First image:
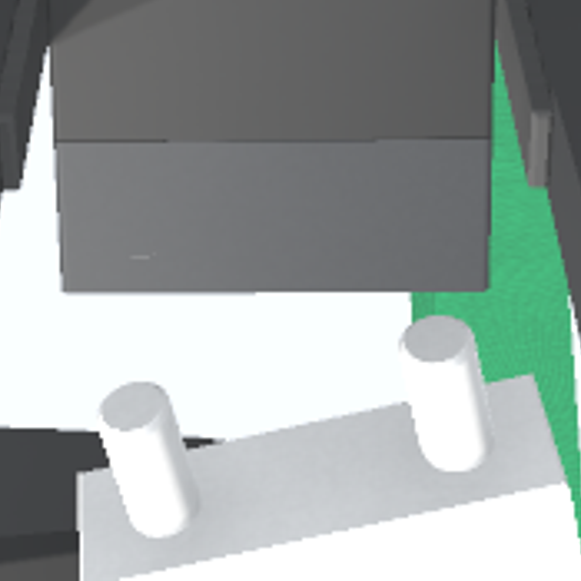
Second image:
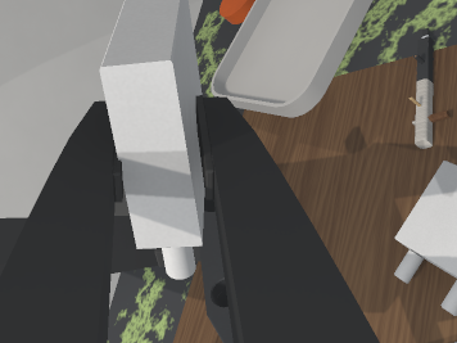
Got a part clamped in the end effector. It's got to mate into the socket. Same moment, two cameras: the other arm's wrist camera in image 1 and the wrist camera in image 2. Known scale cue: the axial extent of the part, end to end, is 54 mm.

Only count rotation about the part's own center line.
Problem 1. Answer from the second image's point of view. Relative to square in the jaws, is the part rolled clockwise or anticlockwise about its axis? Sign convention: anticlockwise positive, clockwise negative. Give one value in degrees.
-6
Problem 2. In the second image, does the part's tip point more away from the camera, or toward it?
Away
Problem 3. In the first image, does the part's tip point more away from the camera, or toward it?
Toward
